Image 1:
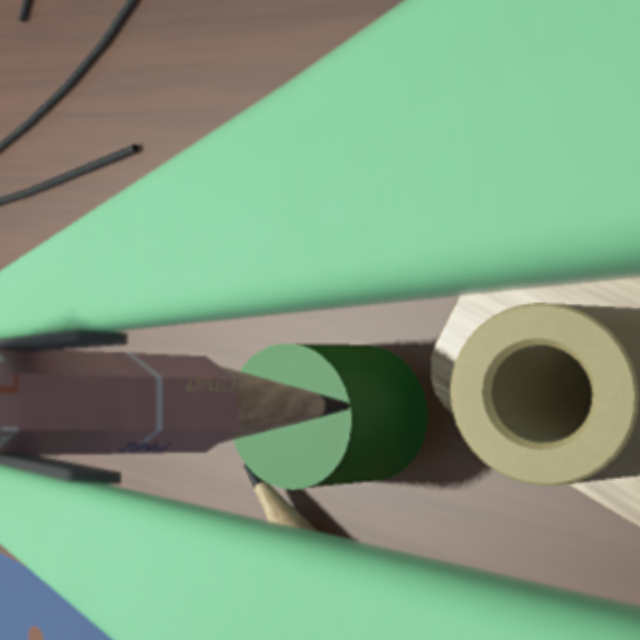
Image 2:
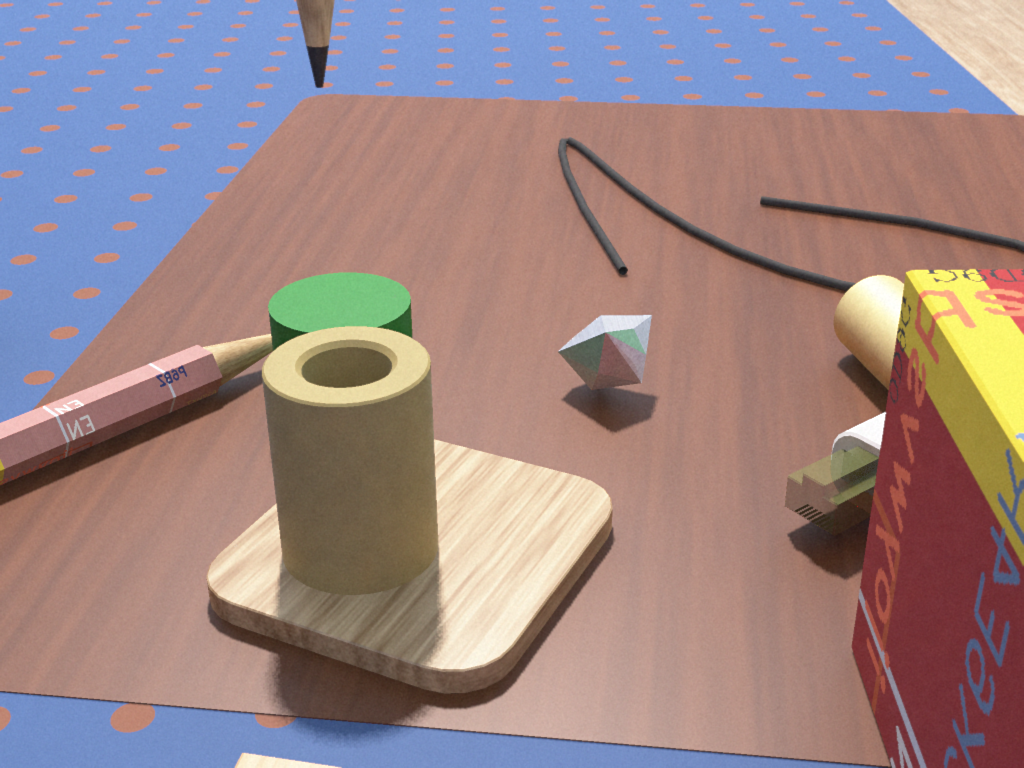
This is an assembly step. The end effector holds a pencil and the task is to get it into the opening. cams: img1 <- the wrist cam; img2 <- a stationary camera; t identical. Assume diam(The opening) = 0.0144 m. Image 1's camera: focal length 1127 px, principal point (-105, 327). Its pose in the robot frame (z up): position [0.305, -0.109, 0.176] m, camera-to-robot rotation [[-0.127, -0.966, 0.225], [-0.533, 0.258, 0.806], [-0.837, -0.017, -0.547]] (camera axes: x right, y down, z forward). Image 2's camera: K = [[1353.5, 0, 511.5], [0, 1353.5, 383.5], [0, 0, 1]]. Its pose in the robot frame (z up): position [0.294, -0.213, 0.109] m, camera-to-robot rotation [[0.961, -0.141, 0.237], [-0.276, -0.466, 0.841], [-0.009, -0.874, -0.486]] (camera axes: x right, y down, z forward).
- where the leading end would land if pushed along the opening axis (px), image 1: (535, 399)
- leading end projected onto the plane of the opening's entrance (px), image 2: (341, 362)
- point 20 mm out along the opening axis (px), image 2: (337, 246)
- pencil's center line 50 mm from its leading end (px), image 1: (24, 401)
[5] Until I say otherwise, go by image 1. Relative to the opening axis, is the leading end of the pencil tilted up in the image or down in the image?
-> down
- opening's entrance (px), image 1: (536, 393)
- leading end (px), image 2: (319, 86)
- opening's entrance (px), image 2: (346, 362)
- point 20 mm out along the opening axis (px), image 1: (459, 396)
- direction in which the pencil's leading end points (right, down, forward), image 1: [0.86, 0.04, 0.51]
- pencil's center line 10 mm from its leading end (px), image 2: (316, 15)
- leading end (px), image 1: (346, 406)
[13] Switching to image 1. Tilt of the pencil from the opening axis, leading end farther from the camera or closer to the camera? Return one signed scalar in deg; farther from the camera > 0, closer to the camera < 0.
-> -2
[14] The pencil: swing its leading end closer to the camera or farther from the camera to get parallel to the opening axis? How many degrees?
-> farther, 2 deg
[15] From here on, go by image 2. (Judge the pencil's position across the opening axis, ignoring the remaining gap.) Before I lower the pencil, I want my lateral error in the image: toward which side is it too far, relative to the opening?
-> The left.
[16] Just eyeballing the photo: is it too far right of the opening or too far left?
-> It's too far left.
